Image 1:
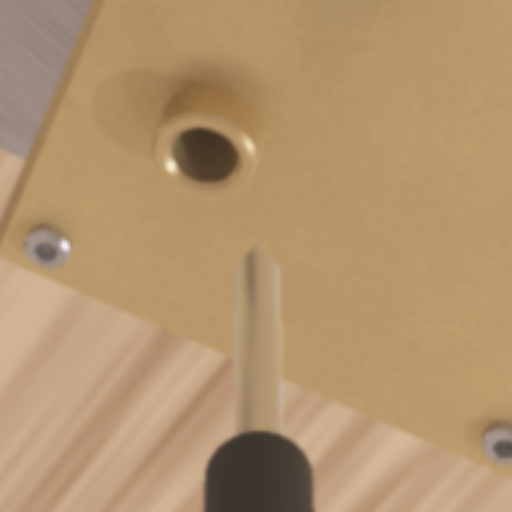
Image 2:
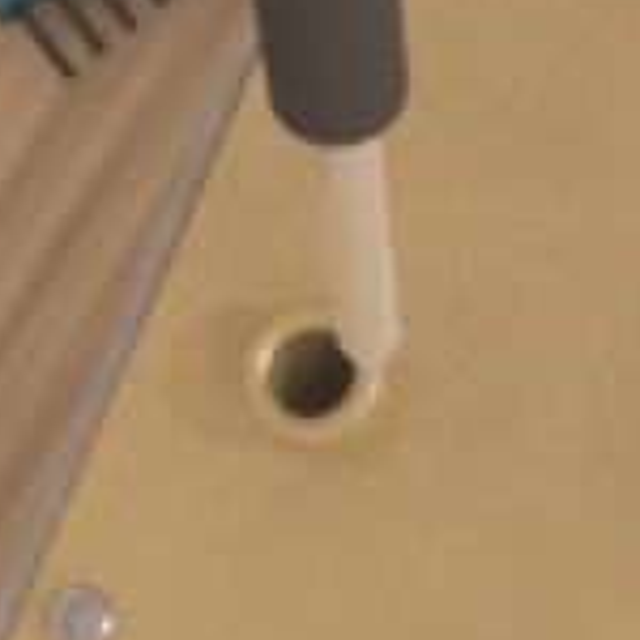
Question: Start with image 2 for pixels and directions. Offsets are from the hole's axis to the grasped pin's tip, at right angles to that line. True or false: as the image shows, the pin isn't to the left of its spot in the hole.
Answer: True
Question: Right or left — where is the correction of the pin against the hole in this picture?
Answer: Left
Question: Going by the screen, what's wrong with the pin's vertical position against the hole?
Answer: It's low
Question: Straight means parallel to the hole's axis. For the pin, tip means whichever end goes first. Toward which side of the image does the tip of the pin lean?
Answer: Left
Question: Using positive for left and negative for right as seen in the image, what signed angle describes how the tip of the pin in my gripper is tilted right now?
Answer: 11°
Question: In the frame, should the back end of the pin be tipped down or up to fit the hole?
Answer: down
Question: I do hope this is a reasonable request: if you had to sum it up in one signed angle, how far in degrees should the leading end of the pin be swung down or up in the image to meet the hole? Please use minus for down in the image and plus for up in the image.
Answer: +13°
